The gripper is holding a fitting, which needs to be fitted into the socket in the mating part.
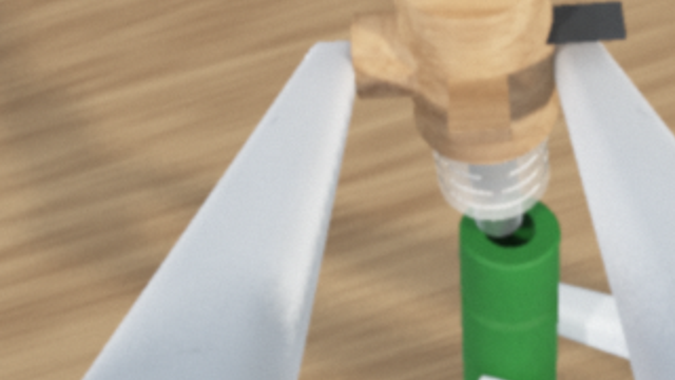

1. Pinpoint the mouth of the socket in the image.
[509, 227]
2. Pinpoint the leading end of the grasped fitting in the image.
[498, 217]
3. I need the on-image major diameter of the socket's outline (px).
53 px
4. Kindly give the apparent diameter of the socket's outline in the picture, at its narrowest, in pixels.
40 px
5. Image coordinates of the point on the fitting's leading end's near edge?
[499, 237]
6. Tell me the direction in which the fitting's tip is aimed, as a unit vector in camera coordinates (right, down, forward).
[0.12, 0.76, 0.63]
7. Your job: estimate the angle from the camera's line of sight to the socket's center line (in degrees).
43 degrees
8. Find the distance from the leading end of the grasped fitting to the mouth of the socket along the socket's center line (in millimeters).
2 mm
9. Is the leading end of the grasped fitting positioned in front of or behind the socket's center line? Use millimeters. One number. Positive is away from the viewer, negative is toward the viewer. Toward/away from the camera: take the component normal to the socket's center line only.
0
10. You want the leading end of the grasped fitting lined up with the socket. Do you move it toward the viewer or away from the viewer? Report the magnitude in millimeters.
0 mm
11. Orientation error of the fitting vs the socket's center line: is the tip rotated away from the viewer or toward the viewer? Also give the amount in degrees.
away, 8 degrees
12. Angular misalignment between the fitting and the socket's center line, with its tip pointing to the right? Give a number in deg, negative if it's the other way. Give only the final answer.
+4
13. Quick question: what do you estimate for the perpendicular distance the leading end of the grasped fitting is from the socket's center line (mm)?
1 mm
